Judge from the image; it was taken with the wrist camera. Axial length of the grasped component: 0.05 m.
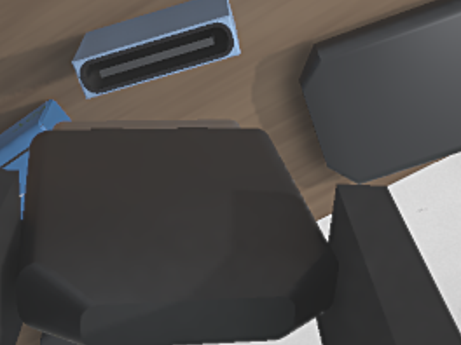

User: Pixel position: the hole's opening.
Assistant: (155, 58)

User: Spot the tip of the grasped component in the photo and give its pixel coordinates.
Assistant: (147, 134)

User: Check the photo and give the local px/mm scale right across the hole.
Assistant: 4.8

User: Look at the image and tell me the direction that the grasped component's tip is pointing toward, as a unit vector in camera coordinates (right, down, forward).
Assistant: [-0.15, -0.48, 0.86]

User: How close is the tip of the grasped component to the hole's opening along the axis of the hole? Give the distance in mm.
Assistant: 39.0 mm

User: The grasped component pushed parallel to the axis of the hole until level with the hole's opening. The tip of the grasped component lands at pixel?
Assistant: (158, 63)

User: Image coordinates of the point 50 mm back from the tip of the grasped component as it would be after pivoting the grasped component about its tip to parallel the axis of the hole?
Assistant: (121, 313)

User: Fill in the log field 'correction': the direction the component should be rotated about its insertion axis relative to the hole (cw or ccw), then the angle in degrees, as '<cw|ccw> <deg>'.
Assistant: ccw 20

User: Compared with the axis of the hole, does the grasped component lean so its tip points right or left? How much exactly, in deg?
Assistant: left, 9°

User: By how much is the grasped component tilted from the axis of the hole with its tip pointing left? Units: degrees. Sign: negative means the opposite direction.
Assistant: +9

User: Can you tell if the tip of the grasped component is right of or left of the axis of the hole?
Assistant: right

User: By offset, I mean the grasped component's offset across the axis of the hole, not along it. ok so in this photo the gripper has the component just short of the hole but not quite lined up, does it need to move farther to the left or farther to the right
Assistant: farther to the left

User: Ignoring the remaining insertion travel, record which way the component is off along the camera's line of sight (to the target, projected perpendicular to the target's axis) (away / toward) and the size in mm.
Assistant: Away, 1.0 mm
